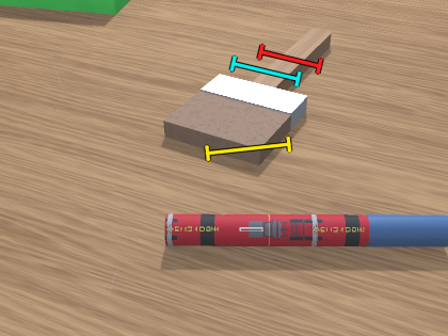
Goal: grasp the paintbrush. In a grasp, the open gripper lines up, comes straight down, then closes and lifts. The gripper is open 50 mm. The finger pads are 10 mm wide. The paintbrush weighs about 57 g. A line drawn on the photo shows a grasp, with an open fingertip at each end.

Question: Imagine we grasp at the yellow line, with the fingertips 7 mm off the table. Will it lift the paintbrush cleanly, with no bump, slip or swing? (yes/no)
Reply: no
